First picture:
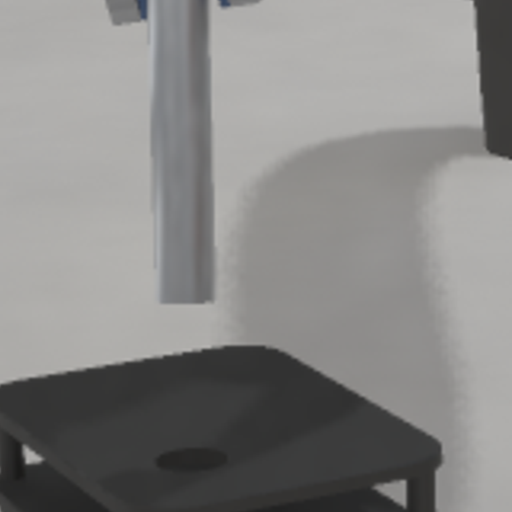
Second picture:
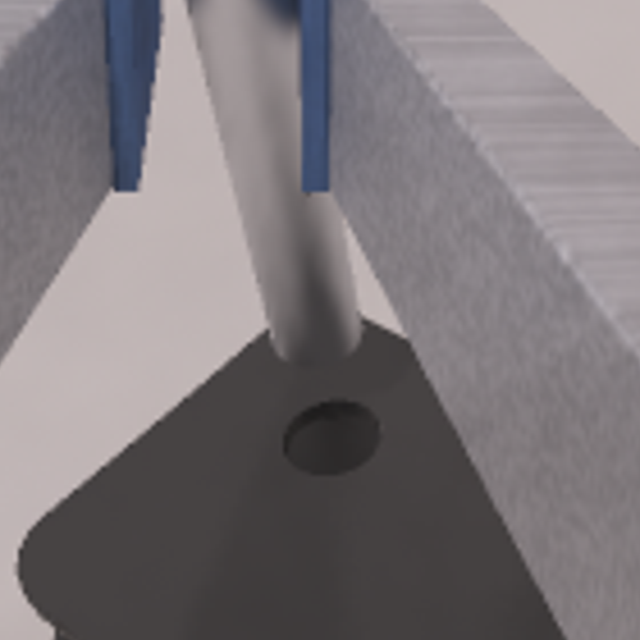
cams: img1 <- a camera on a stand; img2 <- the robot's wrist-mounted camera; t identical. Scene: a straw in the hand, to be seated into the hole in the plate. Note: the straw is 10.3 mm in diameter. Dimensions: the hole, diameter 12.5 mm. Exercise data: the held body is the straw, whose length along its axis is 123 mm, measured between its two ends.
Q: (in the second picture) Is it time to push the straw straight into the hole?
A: No. Tilt the straw's rear end 8.1 degrees away from the camera, pivoting on its tip. Move the straw 1.4 mm left and 6.7 mm away from the camera. Then push it straight in.
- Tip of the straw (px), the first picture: [186, 300]
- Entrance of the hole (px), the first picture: [191, 459]
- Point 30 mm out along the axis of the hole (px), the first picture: [183, 289]
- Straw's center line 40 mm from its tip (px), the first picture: [179, 62]
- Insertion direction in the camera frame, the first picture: [0.00, 0.96, 0.29]
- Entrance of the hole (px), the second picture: [331, 437]
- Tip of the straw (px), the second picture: [316, 330]
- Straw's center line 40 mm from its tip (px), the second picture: [261, 82]
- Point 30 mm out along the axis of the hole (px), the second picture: [288, 270]
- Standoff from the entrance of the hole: 26.1 mm
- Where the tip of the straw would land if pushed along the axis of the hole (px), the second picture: [352, 474]
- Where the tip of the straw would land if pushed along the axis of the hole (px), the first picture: [192, 446]
